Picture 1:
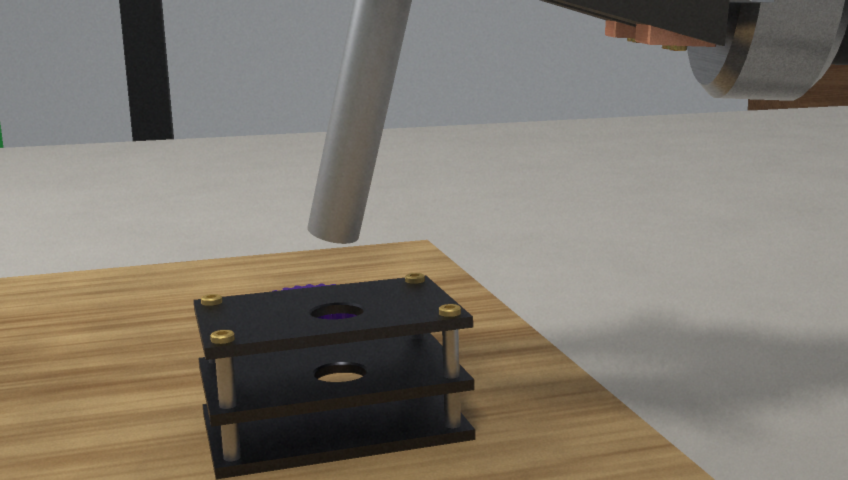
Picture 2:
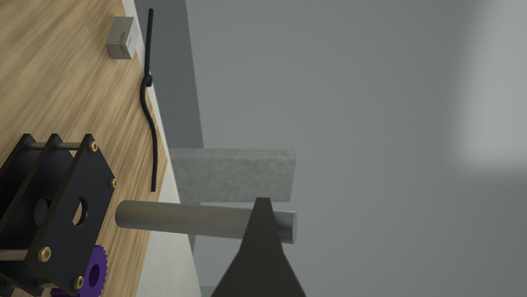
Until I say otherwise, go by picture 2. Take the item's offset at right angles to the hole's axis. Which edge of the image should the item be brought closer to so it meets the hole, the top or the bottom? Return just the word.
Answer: top

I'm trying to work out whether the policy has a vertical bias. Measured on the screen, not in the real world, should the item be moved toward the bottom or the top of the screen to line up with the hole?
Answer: Top

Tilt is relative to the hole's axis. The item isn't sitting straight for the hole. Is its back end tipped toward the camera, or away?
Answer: Toward

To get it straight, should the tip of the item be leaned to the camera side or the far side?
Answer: Lean it 16.5° to the camera side.

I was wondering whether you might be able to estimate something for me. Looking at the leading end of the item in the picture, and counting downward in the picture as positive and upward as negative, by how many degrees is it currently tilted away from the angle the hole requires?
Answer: -4.2°

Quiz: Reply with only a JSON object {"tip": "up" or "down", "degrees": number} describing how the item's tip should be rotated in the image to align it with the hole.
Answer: {"tip": "down", "degrees": 4.2}

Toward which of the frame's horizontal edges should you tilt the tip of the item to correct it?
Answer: Toward the bottom edge

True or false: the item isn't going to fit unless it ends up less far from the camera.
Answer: True
